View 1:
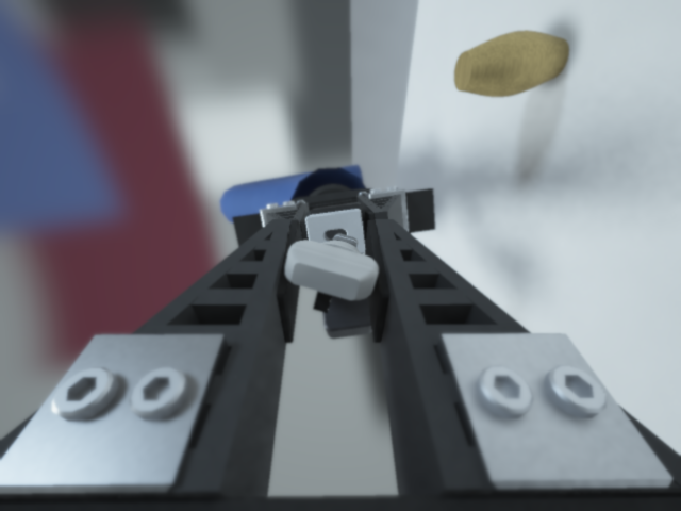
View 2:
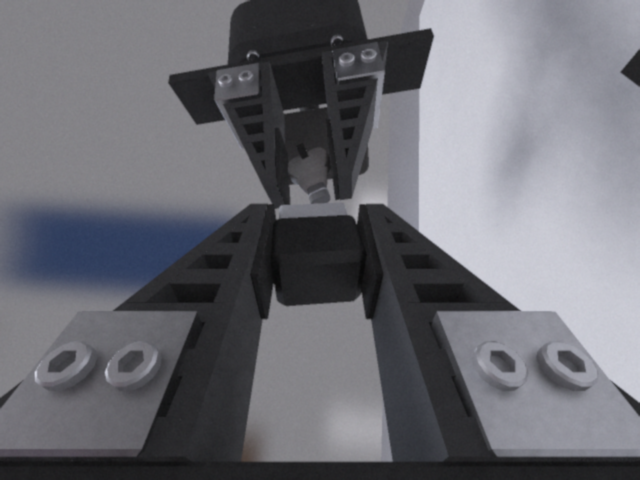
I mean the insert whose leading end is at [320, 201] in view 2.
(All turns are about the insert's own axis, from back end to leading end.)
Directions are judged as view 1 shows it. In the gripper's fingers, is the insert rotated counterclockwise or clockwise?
clockwise
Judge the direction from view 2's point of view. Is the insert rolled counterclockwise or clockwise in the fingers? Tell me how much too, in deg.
counterclockwise, 14 degrees
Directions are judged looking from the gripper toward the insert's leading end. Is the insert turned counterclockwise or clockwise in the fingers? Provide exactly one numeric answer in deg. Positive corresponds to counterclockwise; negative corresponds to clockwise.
-14
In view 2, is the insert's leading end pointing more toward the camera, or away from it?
toward
